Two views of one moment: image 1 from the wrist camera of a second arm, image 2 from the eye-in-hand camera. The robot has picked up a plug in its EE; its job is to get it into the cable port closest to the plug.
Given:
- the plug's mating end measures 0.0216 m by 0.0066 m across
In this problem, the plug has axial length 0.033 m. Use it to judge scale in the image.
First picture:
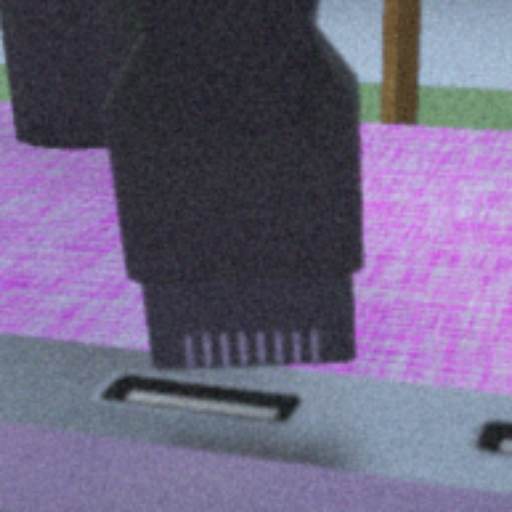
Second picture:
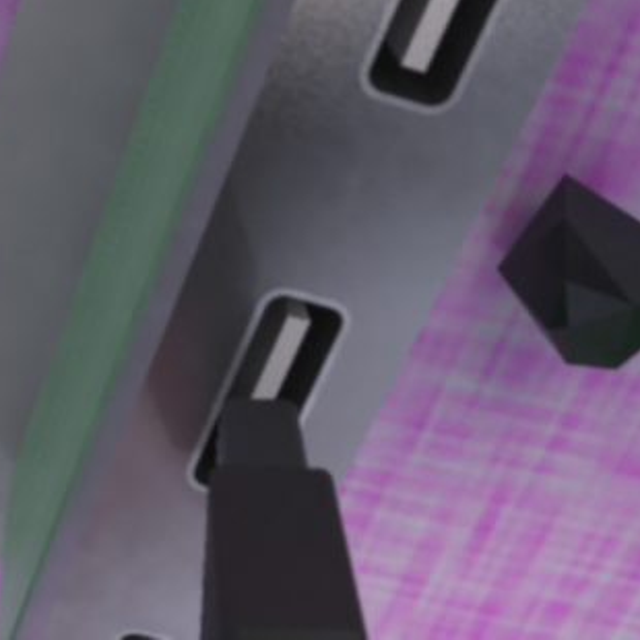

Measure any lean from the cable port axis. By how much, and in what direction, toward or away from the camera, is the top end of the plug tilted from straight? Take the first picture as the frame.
2° toward the camera
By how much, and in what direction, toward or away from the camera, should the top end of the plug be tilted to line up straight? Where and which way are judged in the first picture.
2° away from the camera
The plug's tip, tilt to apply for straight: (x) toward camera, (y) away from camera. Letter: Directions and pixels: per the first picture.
x
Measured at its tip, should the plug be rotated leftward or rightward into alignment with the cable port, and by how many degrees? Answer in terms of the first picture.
Leftward, 2°
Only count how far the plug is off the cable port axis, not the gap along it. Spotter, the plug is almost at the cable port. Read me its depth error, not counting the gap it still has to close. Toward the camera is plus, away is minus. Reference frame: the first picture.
+2.1 mm
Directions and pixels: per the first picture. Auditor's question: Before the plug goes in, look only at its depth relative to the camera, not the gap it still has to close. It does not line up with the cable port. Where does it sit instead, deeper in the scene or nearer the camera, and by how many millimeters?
Nearer the camera, 2.1 mm
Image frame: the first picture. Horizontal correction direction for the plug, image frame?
left
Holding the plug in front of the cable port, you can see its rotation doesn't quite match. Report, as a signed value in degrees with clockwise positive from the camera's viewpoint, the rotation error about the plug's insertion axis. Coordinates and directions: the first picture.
-17 degrees
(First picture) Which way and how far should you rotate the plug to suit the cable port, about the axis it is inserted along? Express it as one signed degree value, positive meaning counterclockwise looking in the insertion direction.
-17°
